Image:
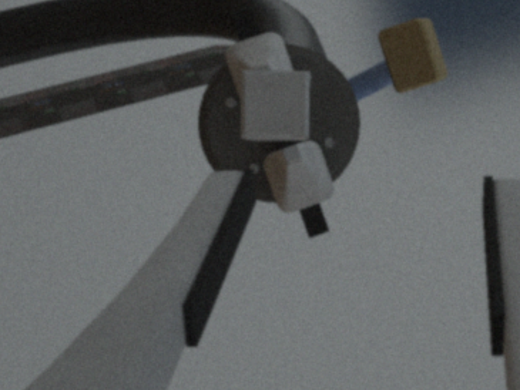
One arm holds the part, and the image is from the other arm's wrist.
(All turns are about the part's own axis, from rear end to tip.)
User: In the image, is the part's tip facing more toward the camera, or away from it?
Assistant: Toward
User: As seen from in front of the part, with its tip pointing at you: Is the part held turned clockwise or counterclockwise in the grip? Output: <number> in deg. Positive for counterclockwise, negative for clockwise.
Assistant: -20
